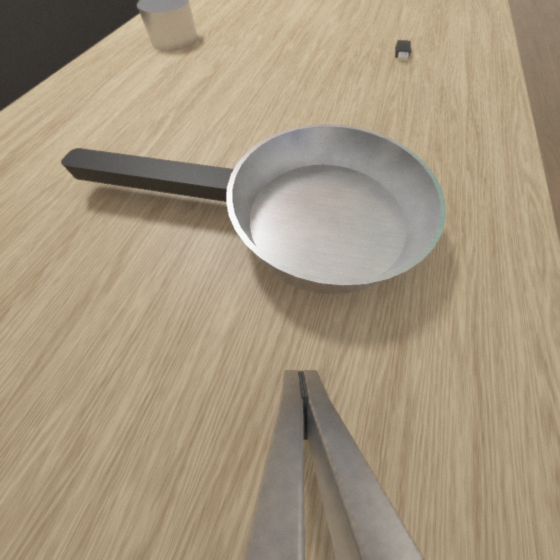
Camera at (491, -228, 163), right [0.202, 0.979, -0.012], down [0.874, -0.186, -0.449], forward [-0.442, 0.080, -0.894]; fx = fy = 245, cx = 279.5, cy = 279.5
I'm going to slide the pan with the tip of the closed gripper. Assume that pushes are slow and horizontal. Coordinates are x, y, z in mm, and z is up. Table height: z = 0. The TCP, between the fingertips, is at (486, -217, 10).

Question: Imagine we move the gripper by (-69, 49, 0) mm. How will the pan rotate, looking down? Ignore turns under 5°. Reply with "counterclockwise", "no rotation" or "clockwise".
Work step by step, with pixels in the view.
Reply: The push goes from (300, 388) to (344, 270).
In the view, it goes mostly up.
The center of mass is at (313, 209).
The push's line passes right of the center of mass.
Pushing up, right of the center of mass, turns it counterclockwise.
Answer: counterclockwise

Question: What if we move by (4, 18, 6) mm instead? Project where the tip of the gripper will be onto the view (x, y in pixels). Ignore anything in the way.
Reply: (335, 389)

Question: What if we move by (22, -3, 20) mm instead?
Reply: (308, 438)
